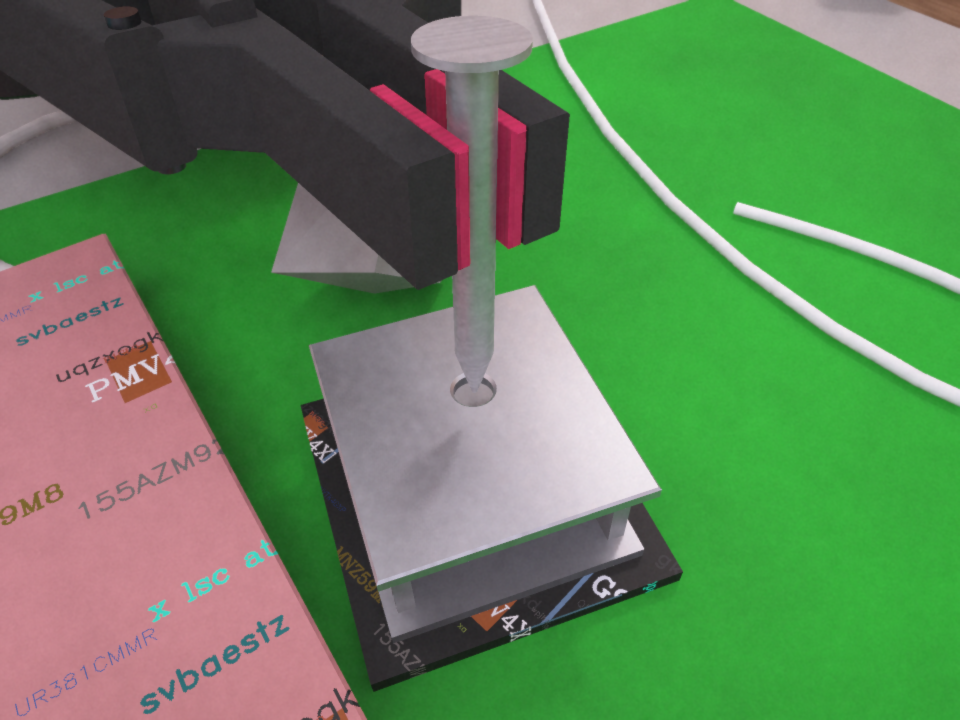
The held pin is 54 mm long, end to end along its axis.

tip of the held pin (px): (474, 390)
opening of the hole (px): (473, 388)
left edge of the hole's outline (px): (453, 389)
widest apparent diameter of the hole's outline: 40 px
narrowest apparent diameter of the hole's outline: 31 px
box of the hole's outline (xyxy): [453, 373, 493, 404]
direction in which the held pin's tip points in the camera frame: [0.01, 0.70, 0.71]
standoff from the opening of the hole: 5.0 mm
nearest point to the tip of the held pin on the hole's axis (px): (472, 368)
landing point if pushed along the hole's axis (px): (475, 410)

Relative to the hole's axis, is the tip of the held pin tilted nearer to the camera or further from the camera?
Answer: nearer

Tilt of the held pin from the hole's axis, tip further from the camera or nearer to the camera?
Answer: nearer

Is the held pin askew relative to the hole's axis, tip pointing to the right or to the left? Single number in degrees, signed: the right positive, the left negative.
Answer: -1

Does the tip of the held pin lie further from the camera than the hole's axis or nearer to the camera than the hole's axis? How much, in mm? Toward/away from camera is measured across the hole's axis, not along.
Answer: 4.7 mm nearer

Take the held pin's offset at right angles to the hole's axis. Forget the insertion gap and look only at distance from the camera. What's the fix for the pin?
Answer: Move it away from the camera.
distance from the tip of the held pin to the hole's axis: 4.7 mm
